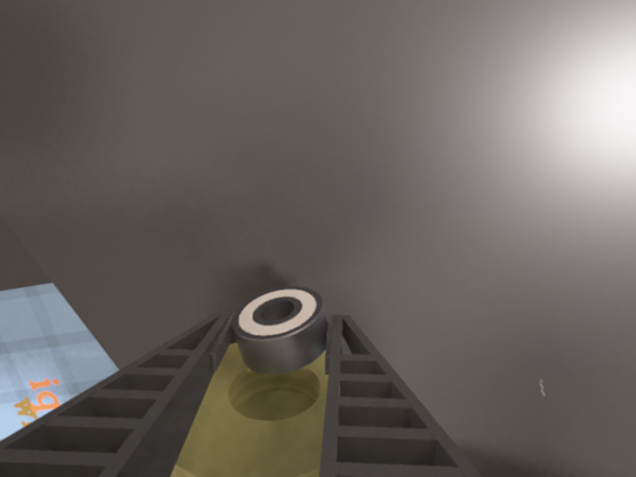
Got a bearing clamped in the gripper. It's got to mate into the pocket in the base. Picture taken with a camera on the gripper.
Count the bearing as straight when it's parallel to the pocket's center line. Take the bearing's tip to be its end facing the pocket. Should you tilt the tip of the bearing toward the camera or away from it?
toward
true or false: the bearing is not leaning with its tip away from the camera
false
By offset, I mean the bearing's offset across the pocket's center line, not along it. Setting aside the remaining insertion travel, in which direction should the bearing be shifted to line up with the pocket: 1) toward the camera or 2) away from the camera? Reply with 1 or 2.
1
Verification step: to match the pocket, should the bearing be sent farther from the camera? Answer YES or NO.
NO
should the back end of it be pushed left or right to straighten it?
right
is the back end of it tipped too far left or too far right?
left
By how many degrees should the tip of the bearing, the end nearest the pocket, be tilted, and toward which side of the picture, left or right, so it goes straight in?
11° to the left
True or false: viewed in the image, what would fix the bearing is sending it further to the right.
False
